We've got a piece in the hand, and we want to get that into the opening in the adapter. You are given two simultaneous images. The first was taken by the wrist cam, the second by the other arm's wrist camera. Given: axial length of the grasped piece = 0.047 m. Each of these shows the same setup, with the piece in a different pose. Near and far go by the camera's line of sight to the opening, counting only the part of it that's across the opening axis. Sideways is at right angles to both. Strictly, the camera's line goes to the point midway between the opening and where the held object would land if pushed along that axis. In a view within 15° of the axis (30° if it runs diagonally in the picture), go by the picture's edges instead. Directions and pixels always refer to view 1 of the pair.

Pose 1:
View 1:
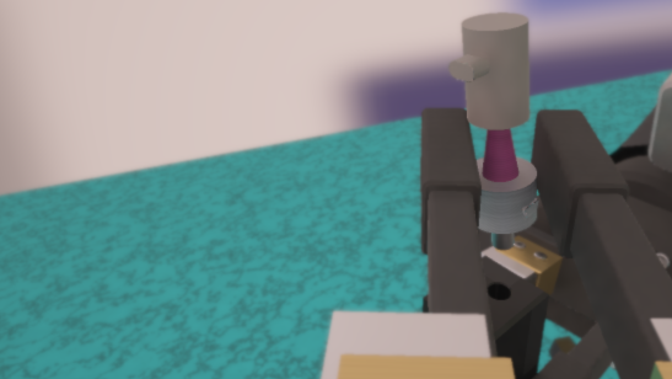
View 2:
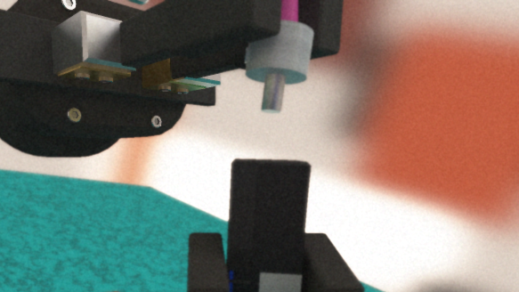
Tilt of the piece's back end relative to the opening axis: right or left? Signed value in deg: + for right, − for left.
-6.3

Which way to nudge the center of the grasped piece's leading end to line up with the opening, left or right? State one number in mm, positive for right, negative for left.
0

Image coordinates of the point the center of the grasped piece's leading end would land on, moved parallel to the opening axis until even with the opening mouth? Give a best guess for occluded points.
(499, 284)

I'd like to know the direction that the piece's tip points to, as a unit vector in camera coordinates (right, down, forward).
[0.11, 0.91, 0.41]

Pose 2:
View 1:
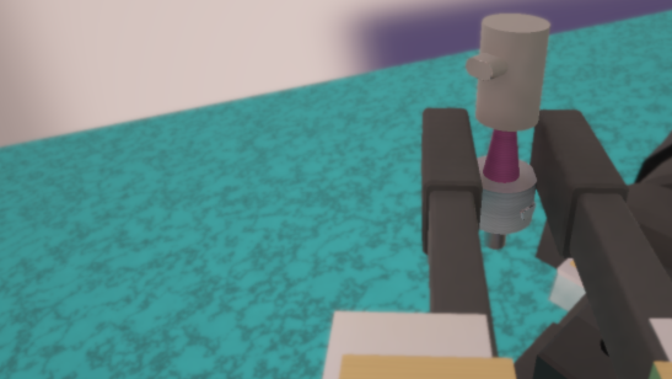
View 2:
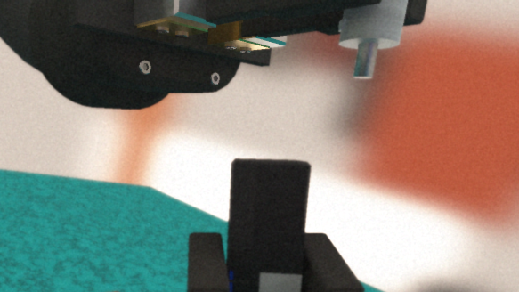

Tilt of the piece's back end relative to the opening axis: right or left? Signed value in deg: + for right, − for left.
-0.9

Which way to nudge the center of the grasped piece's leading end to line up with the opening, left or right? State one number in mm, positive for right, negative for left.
27

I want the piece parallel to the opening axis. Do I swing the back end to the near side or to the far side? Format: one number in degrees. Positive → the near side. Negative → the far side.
4.8

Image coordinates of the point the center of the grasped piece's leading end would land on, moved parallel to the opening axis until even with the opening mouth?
(487, 310)

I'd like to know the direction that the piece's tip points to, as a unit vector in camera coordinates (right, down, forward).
[-0.01, 0.90, 0.44]

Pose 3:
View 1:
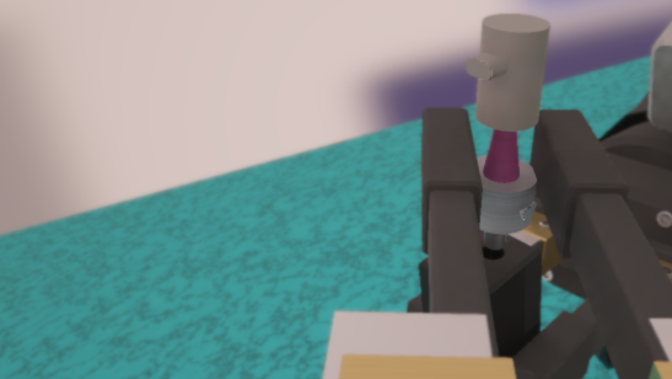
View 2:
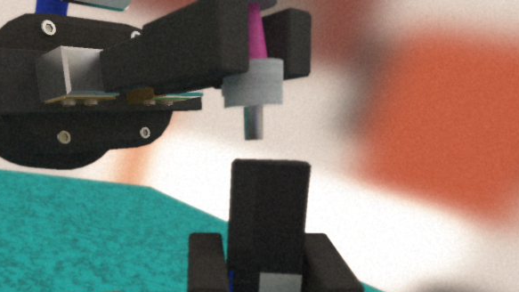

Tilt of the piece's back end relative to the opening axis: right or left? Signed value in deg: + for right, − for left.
5.5

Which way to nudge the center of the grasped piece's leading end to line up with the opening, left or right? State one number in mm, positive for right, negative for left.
0

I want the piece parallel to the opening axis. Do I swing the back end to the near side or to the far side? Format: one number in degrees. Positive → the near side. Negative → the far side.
-0.7

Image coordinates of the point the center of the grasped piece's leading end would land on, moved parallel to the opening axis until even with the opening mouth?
(494, 260)

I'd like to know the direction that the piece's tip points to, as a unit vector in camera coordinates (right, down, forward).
[-0.01, 0.90, 0.44]

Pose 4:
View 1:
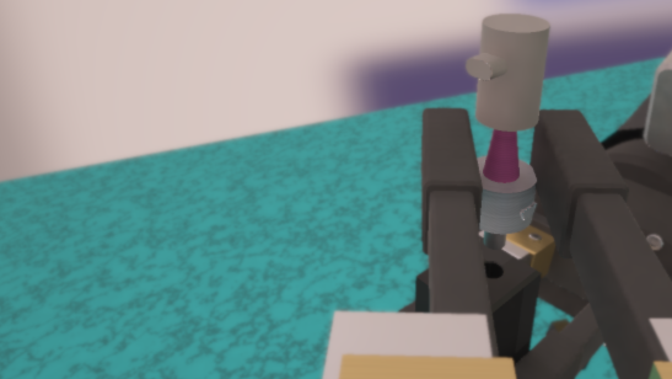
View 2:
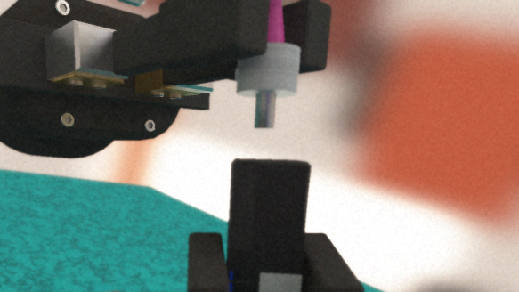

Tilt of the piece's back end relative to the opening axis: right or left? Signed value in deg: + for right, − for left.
0.0

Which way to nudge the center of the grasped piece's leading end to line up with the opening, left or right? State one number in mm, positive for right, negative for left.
0

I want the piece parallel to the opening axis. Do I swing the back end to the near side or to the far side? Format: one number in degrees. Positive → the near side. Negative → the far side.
0.0

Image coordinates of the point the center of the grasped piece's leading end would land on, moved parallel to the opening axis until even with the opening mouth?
(491, 269)

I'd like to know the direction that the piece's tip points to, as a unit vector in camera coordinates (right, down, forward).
[-0.01, 0.90, 0.44]

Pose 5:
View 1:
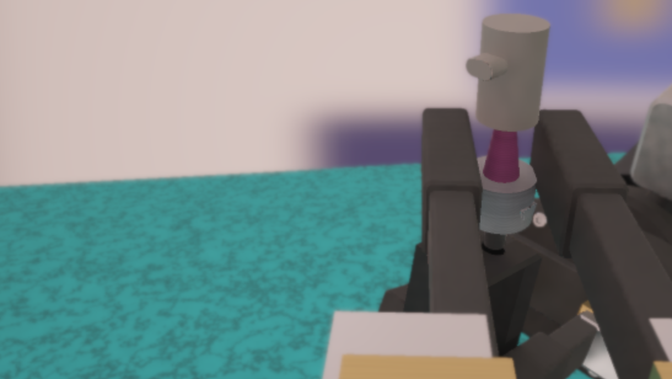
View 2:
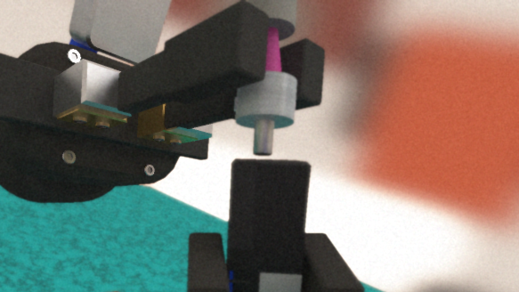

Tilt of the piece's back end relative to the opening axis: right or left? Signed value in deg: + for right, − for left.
-6.2

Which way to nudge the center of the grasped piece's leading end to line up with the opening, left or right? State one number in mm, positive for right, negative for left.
0

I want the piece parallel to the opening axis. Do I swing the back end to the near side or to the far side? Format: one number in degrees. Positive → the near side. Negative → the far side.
-9.0

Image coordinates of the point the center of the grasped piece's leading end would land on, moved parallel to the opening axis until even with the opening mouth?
(493, 247)

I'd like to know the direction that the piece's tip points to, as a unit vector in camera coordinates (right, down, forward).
[-0.01, 0.90, 0.44]
